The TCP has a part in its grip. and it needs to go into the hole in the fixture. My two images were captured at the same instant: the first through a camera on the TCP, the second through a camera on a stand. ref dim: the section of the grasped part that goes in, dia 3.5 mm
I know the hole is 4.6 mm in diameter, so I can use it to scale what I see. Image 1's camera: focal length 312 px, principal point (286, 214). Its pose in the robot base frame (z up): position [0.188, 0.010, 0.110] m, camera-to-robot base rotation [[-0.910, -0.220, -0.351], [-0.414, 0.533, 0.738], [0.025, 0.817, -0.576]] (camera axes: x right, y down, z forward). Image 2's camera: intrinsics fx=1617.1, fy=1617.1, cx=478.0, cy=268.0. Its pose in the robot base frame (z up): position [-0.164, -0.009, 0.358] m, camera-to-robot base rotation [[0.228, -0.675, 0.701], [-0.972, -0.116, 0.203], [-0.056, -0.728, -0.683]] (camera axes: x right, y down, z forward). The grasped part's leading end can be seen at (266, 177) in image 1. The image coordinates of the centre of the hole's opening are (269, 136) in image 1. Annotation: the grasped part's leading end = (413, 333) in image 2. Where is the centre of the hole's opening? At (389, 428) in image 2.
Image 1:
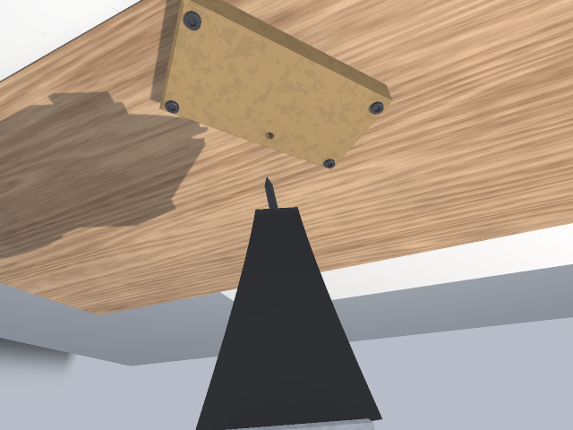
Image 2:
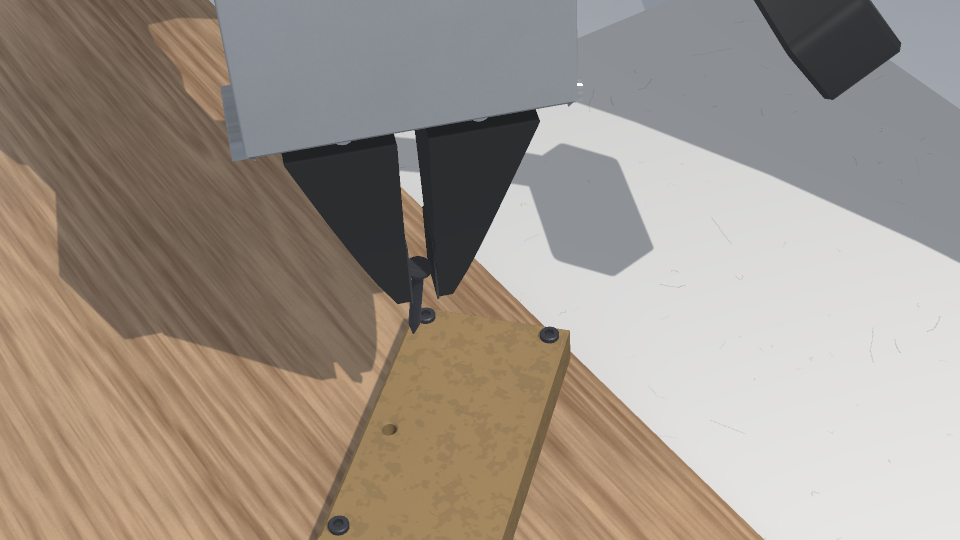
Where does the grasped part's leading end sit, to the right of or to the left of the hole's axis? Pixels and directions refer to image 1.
Left

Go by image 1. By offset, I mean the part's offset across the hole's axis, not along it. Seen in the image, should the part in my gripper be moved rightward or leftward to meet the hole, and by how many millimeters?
Rightward, 0.9 mm

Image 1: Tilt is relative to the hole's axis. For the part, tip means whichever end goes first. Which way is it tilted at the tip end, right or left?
left

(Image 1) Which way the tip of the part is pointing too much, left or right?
It points too much to the left.

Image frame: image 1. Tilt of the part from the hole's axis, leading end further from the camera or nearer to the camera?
Further

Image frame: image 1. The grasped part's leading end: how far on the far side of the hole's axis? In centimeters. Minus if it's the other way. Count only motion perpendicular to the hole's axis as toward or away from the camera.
-1.10

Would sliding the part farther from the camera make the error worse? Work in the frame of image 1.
No

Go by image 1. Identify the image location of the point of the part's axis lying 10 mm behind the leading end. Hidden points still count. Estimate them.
(270, 193)

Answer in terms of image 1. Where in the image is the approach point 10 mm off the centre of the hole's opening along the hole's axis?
(269, 149)

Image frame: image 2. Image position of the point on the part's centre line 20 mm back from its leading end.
(416, 291)

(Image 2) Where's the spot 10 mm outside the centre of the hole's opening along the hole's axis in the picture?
(386, 406)

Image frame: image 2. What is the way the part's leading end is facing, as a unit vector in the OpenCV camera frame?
[-0.08, 0.63, 0.78]

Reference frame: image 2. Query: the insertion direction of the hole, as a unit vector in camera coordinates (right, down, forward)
[0.06, 0.73, 0.68]

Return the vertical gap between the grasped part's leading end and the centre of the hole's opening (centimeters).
3.90

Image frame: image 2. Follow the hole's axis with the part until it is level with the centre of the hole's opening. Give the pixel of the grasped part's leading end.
(423, 421)

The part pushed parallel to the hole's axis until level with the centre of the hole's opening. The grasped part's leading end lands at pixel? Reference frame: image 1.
(267, 119)

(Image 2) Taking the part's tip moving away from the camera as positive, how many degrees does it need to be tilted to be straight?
-9°

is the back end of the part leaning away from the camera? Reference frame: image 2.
no
